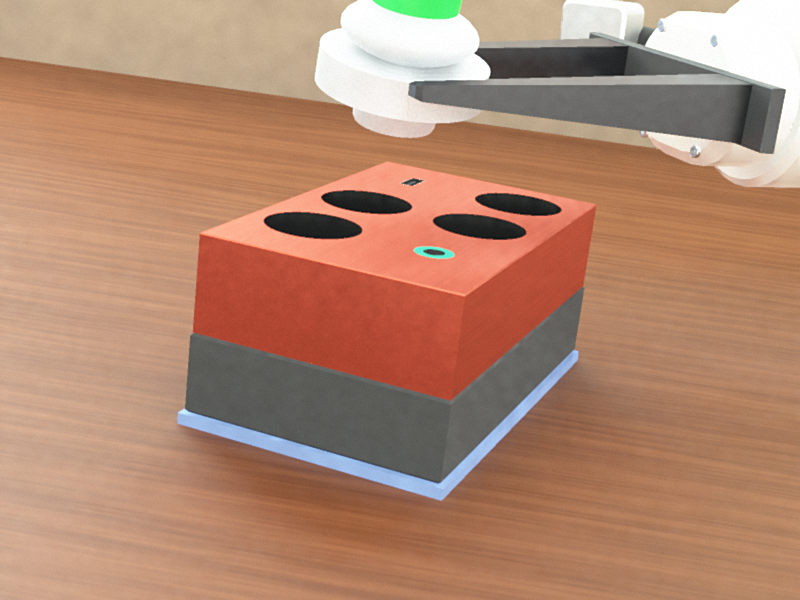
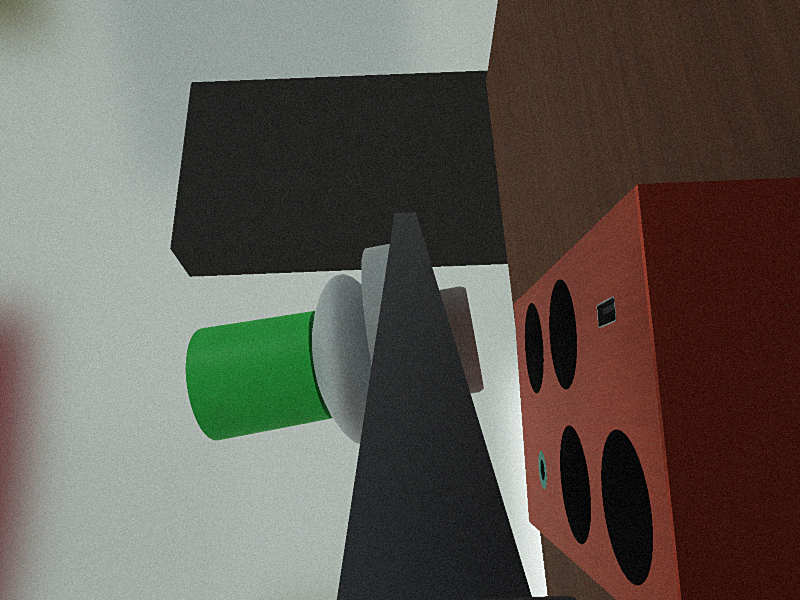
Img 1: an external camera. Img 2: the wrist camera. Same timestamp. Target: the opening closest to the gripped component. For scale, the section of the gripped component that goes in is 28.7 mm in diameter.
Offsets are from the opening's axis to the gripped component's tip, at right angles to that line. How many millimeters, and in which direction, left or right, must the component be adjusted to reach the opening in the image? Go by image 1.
5.9 mm, left

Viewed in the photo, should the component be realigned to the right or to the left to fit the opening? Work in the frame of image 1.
Left

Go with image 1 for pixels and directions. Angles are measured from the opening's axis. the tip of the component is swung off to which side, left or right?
left

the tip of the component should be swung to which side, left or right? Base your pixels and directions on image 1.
right

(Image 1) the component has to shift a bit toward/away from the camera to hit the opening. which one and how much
toward, 10.7 mm

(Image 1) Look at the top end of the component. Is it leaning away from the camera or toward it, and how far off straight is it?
Toward the camera, 9 degrees

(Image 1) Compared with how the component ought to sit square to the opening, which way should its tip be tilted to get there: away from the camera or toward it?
Toward it

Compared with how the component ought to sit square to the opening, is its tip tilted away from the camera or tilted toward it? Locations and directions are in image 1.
Away from the camera
